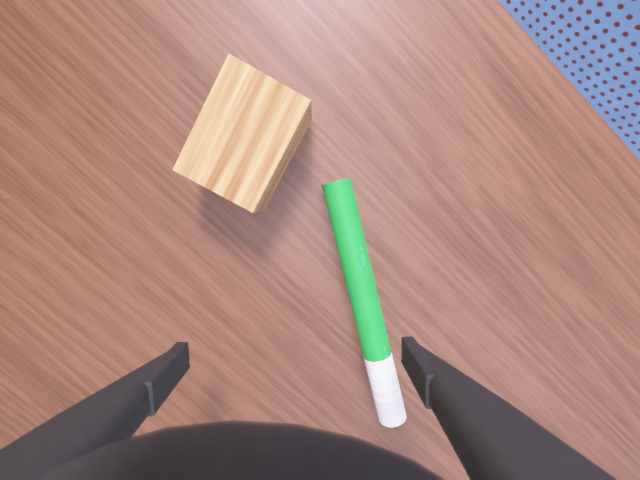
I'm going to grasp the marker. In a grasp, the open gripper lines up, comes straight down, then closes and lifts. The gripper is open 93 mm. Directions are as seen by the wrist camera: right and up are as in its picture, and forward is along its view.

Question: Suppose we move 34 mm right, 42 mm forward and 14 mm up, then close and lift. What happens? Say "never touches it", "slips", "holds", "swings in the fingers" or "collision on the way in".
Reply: holds

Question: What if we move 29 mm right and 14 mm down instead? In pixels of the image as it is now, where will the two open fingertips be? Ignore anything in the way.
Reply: (255, 386) and (466, 381)

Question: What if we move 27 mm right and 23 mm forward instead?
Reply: (260, 338) and (442, 334)
